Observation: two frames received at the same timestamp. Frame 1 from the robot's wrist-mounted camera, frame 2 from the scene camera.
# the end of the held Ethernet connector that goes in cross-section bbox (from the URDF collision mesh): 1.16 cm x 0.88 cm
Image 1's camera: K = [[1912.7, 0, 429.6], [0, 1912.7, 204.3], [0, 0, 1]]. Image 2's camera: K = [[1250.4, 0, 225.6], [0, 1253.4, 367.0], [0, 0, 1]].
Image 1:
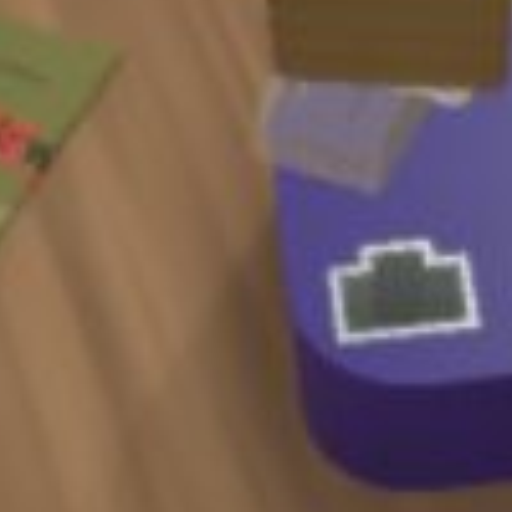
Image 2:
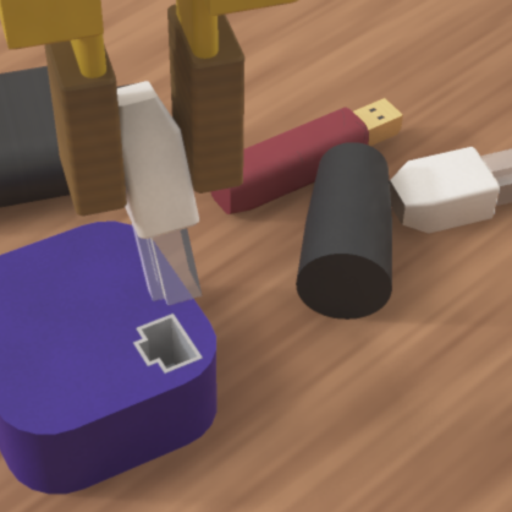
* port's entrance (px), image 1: (403, 297)
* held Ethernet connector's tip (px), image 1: (316, 149)
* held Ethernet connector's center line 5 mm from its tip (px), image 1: (336, 113)
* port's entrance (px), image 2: (169, 342)
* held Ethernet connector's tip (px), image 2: (179, 288)
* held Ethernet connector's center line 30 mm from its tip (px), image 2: (144, 140)
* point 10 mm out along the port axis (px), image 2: (167, 310)
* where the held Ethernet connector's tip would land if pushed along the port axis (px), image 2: (182, 368)
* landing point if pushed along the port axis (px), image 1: (328, 302)
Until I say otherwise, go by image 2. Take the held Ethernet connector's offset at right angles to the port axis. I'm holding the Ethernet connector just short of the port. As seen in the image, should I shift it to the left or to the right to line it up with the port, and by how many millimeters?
To the left, 2.5 mm
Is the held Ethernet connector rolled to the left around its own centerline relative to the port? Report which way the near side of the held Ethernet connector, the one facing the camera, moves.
yes
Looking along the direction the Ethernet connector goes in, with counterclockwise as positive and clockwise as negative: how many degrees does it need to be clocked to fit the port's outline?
12°
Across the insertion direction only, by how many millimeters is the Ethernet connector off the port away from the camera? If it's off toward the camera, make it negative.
-6.9 mm
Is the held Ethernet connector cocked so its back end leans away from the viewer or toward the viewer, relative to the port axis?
away
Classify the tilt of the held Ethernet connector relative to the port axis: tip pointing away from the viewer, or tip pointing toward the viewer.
toward
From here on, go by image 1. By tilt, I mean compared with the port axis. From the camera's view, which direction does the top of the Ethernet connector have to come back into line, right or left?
Left
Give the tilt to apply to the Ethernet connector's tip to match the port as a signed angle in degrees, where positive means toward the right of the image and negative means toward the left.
+22°
